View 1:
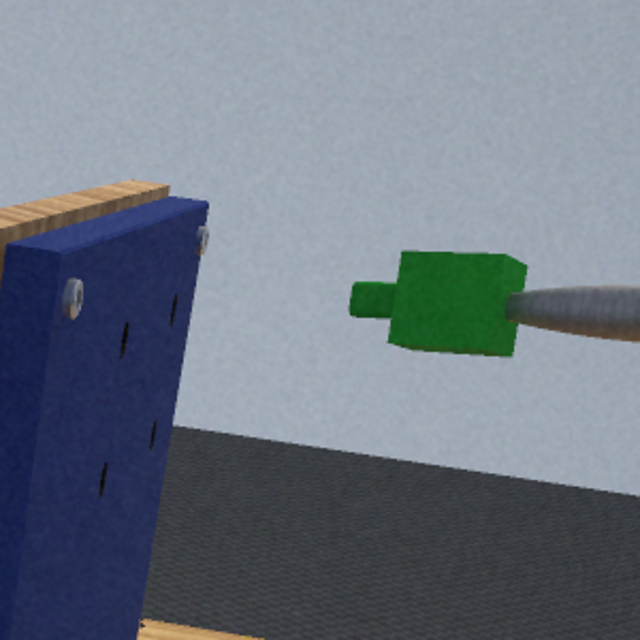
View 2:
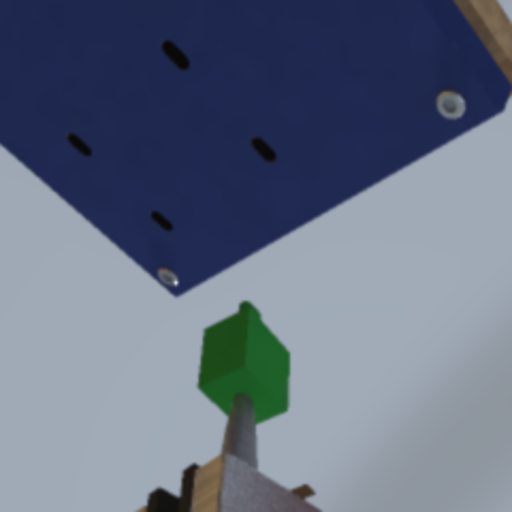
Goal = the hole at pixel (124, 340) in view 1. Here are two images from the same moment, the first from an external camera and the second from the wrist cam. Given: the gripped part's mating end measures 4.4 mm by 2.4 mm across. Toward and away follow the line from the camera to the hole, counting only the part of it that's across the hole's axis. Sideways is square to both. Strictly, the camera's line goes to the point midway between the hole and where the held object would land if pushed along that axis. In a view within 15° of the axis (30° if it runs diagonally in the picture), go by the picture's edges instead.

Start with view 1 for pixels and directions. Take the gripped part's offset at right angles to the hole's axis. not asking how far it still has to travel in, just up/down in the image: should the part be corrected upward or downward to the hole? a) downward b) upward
a
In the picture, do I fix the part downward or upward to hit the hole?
Fix it downward in the picture.
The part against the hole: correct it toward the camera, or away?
away
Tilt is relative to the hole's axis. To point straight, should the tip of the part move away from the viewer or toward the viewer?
toward
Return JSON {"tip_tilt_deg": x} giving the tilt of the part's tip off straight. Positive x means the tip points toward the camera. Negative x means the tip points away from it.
{"tip_tilt_deg": -20}
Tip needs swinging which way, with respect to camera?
Toward the camera.
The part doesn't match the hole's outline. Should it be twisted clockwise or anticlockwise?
anticlockwise
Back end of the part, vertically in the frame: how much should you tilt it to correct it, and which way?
5°, down
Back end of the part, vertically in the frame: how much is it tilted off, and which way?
5°, up
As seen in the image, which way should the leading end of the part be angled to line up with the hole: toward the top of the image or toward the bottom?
top
